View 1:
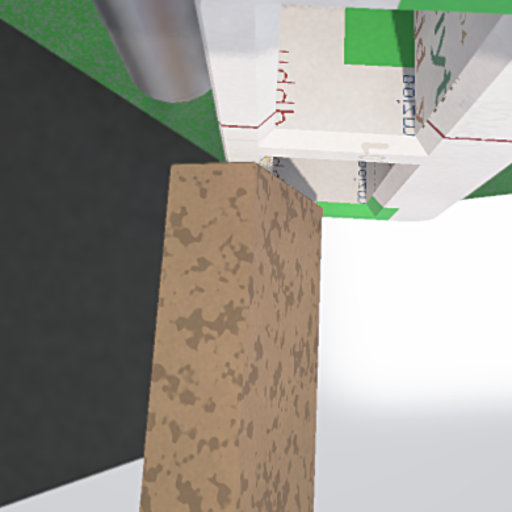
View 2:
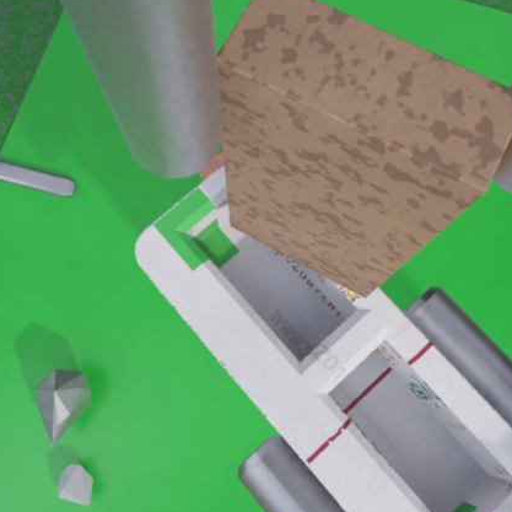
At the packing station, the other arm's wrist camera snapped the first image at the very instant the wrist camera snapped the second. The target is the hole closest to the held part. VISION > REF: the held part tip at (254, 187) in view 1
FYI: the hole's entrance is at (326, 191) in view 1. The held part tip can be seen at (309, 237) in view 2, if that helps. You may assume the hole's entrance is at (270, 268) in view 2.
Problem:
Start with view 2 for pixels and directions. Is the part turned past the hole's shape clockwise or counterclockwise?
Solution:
counterclockwise

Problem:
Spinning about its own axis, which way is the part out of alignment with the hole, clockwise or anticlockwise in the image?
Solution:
It's out anticlockwise.
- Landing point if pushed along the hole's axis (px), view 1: (255, 186)
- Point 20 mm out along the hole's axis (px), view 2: (273, 250)

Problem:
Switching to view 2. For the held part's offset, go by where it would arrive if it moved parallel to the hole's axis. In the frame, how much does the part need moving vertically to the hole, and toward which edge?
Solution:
7.1 mm, toward the bottom edge
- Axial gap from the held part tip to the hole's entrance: 0.2 mm

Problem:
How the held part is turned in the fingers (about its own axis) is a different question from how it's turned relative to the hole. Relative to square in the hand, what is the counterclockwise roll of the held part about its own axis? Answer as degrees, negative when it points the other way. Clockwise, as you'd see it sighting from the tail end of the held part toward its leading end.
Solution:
-25.2
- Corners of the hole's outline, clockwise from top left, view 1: (272, 159), (403, 167), (365, 214), (270, 208)
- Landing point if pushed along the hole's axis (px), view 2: (309, 237)
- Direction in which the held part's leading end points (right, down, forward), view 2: [0.04, 0.31, 0.95]
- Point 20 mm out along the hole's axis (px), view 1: (322, 320)

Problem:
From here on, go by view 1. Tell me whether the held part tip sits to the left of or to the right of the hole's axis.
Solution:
Left
